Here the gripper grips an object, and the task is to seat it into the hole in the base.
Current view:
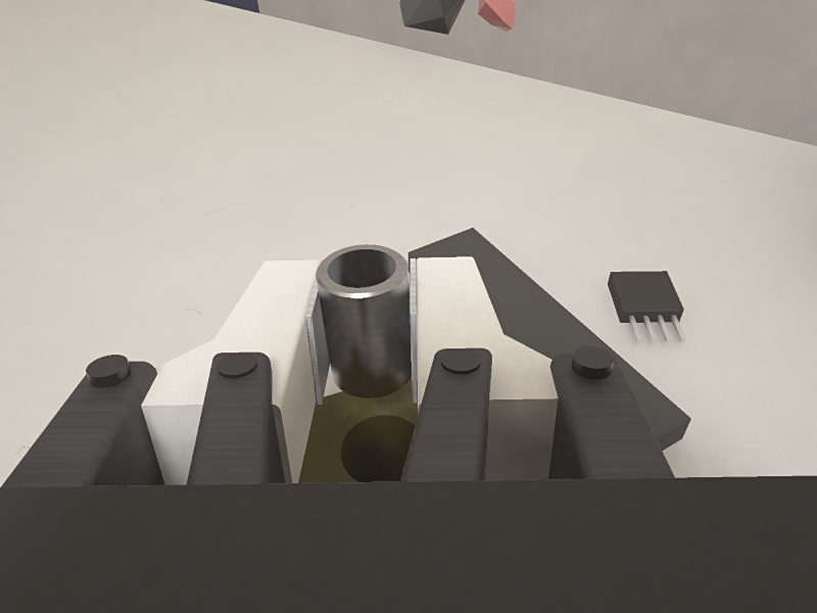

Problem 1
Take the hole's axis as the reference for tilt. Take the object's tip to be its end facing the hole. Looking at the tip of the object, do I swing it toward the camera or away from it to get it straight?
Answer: Away
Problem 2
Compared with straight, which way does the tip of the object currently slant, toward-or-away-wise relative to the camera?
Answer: Toward the camera
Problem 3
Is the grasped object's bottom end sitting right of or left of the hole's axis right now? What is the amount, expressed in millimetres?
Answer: 0 mm
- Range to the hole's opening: 10.5 cm
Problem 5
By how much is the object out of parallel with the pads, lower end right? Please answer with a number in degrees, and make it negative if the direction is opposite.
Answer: +1.2
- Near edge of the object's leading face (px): (375, 397)
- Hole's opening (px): (382, 444)
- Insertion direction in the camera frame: [0.03, 0.73, 0.68]
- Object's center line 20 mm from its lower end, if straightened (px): (363, 277)
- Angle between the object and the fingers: 82.4°
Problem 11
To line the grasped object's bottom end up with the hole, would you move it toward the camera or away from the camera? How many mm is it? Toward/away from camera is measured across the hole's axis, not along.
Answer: Toward, 10 mm
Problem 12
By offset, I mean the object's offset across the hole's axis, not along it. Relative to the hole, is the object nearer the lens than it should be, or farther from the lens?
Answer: Farther
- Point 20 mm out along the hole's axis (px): (374, 362)
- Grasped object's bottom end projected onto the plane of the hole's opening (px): (375, 396)
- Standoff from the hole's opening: 7 mm
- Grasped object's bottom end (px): (372, 368)
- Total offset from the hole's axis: 10 mm
